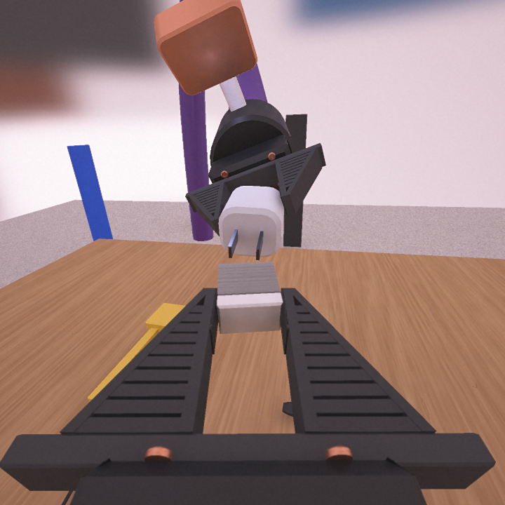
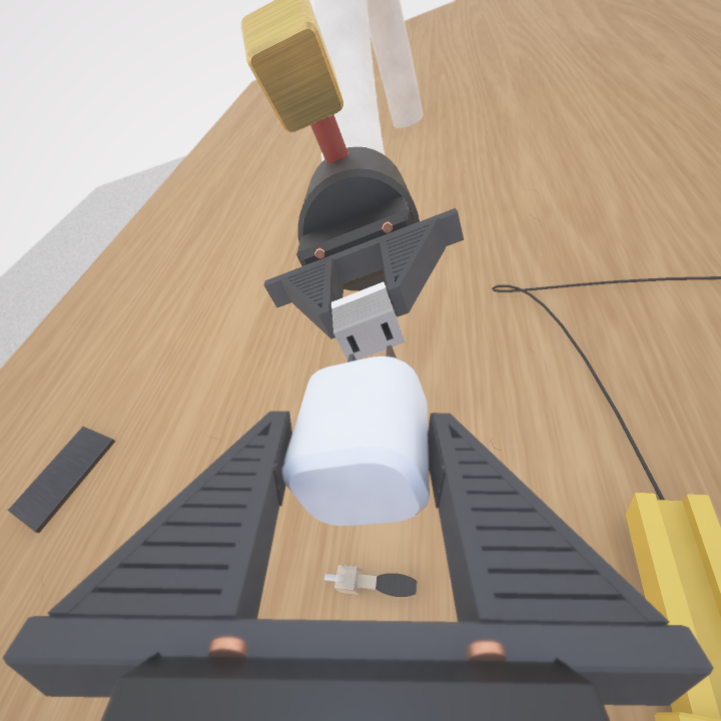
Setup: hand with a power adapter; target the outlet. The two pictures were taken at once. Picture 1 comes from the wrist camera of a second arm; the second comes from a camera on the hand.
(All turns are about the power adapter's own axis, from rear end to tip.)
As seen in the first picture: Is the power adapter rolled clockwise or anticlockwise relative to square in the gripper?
Clockwise
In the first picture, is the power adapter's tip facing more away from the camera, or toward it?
Toward
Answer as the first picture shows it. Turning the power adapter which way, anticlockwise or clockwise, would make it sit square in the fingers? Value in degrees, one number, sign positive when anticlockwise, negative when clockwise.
21
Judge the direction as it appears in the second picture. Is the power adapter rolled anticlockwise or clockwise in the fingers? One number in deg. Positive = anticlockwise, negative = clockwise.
21
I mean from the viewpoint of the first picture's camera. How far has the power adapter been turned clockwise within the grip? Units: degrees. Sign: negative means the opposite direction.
21
